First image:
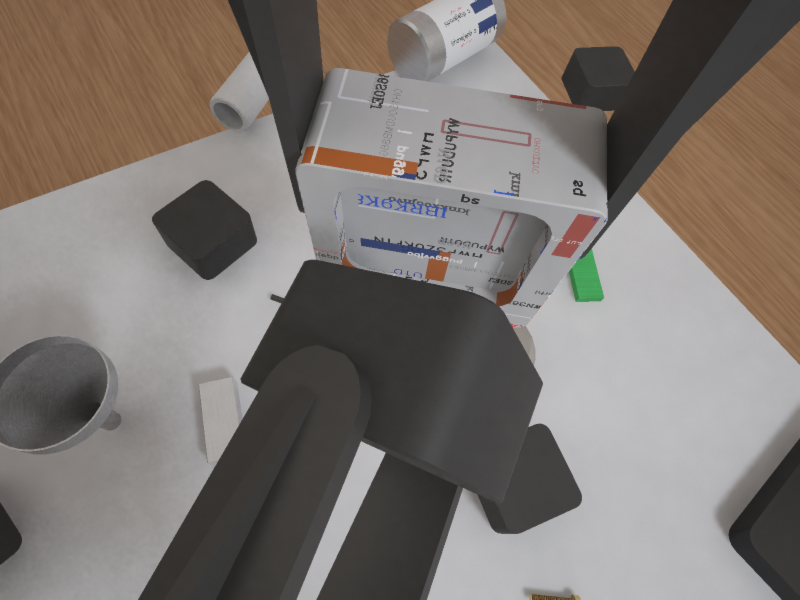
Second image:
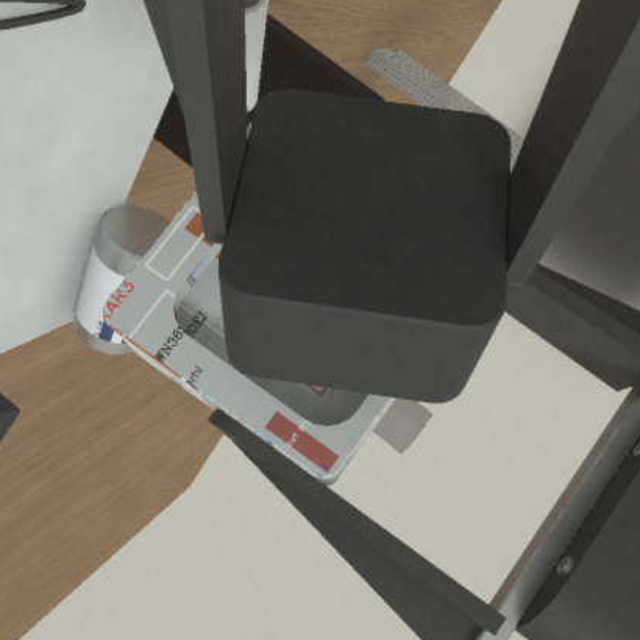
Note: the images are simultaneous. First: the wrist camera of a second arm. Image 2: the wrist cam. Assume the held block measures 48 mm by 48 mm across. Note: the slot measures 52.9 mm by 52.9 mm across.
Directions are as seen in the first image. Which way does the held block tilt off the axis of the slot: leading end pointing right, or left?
Right
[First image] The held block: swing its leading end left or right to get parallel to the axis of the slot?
Left
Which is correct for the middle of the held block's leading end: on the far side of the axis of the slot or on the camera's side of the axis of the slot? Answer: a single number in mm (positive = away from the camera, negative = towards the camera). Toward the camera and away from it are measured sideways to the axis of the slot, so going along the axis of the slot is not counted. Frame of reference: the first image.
-13
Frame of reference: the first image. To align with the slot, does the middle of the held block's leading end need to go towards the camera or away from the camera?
Away
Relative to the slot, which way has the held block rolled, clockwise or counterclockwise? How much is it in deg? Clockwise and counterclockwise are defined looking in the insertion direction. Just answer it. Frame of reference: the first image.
Counterclockwise, 28°
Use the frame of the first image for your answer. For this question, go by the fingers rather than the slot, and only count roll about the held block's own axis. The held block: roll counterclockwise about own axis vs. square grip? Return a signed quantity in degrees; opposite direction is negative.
0
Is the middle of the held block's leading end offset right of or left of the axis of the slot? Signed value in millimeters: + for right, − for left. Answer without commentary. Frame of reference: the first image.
+1
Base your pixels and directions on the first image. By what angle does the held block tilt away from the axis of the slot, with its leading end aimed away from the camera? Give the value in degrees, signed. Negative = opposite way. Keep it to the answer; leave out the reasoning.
-5
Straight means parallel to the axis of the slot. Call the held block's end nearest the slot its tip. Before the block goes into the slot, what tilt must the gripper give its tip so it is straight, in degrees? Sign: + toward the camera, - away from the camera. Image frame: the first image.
-5°
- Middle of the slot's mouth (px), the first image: (433, 257)
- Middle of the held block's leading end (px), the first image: (427, 324)
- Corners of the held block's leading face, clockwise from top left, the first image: (297, 255), (495, 296), (545, 387), (389, 340)
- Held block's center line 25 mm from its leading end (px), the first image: (382, 427)
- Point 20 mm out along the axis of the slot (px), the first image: (422, 324)
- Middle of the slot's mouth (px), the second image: (310, 290)
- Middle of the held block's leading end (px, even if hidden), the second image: (355, 289)
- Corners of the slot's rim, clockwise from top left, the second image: (287, 151), (461, 266), (335, 441), (158, 314)
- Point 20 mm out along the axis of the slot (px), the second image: (308, 261)
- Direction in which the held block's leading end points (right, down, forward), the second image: [-0.03, 0.45, 0.89]
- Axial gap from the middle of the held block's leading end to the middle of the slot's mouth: 25 mm
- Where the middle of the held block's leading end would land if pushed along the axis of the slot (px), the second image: (351, 322)
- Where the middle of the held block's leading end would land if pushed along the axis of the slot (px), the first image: (441, 233)
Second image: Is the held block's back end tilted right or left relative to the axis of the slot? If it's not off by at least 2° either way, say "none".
Right
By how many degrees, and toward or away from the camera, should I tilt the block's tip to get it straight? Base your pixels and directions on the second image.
15 degrees, away from the camera.
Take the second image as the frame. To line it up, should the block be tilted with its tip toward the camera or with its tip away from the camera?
Tilt it 15° with its tip away from the camera.
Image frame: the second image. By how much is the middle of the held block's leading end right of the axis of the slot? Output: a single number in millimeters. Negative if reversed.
+10
